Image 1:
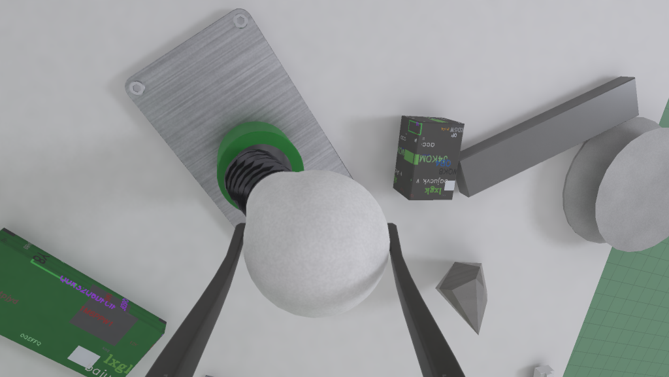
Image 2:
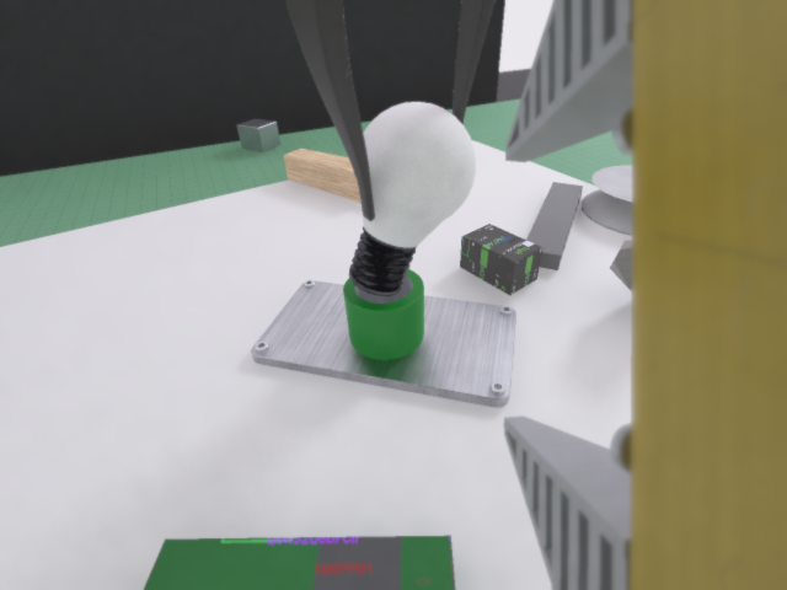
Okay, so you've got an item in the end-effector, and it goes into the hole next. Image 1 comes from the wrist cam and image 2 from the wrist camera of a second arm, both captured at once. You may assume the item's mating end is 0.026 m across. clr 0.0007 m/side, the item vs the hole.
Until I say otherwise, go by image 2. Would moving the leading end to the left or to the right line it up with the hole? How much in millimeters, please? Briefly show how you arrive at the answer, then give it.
Leading end at (374, 281), hole at (383, 285)
Gap along the axis ≈ 4.4 mm
Pushed straight in, it lands at (375, 289)
Its miss has a component of 8.8 px to the left
Scale that way ≈ 2.12 px/mm
Offset = 8.8 / 2.12 = 4.2 mm
So: 4.2 mm right
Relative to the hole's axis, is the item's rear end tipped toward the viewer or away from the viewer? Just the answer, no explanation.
Away
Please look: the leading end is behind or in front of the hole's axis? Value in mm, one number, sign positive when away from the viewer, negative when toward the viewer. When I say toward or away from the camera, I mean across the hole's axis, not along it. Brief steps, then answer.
Image 2: leading end at (374, 281), hole at (383, 285)
Image 1: leading end at (251, 175), hole at (261, 174)
Let g be the gap along the axis, d the offset away from image 2's camera, and s the offset to the right in image 2
s ≈ -4.2 mm
In image 2 it looks 2.3 mm out along the axis: 0.82 g + 0.58 d + 0.01 s = 2.3
In image 1 it looks -4.2 mm across the axis (right is positive): 0.81 d + 0.59 s = -4.2
Solving: g = 4.4 mm, d = -2.1 mm
So: -2.1
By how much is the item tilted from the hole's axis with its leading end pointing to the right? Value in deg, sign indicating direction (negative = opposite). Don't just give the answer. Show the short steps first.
Leading end at (374, 281)
50 mm back along its center line: (410, 180)
If it were straight, that would be at (365, 177)
The difference has a component of 44.5 px to the right
At about 2.48 px/mm, that's 44.5 / 2.48 = 17.9 mm
Its rear end leans asin(17.9 / 50) = 21° that way, so its leading end points to the left
So: -21
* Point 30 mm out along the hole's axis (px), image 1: (268, 194)
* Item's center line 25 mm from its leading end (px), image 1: (276, 201)
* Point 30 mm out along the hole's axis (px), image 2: (379, 229)
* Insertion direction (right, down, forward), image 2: [0.03, 0.81, 0.58]
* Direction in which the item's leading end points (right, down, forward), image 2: [-0.33, 0.82, 0.47]
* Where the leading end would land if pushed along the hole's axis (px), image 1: (250, 173)
